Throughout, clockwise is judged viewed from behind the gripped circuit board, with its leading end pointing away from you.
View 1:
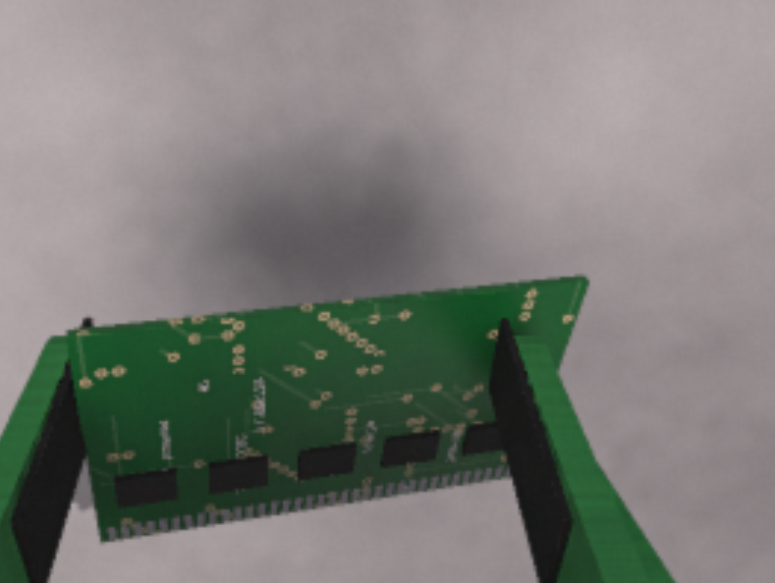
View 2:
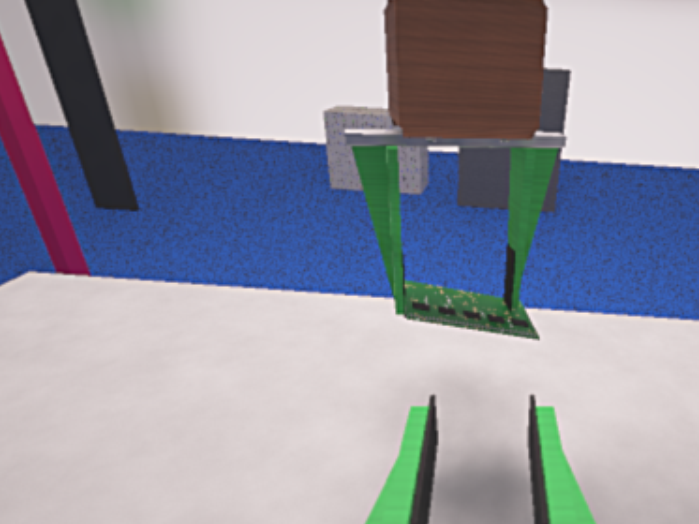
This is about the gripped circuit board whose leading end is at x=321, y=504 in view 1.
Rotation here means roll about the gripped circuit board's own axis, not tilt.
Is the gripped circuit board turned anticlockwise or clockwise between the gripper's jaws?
anticlockwise
